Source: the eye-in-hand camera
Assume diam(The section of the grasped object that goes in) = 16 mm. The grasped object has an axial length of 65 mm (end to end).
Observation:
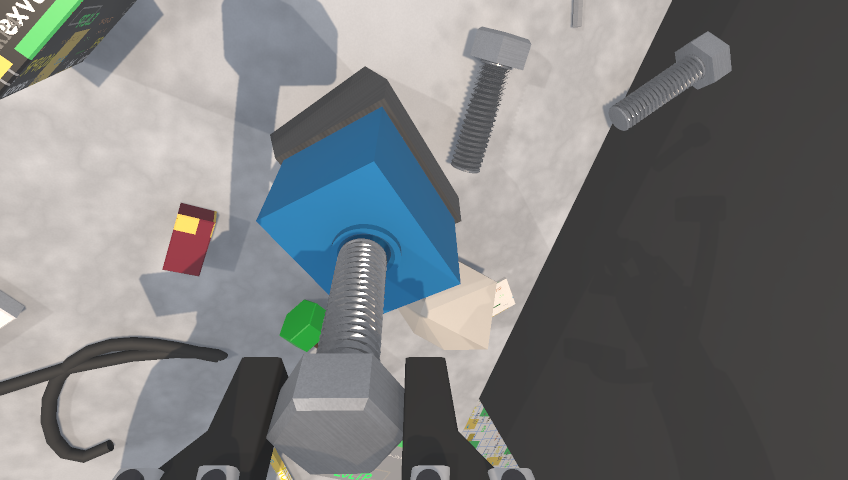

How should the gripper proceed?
Swing the grasped object's tail end 6.2° further from the camera, pivoting on its tip. Shift the grasped object 1 mm to the right and 5 mm further from the camera. Then guide it straight in.
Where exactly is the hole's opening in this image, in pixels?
[366, 256]
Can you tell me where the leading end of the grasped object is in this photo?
[362, 257]
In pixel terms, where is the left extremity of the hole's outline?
[341, 252]
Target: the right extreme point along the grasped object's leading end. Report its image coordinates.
[385, 260]
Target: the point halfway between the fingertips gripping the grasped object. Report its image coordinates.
[345, 370]
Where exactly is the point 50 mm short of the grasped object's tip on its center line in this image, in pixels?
[343, 385]
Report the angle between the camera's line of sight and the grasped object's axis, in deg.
36.1°
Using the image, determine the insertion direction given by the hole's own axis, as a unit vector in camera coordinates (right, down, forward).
[-0.01, -0.64, 0.77]
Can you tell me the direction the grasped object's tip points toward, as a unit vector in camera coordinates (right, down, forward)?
[-0.02, -0.55, 0.83]
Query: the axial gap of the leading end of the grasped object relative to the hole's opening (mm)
6 mm
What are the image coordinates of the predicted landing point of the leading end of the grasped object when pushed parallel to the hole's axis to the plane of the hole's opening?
[364, 244]
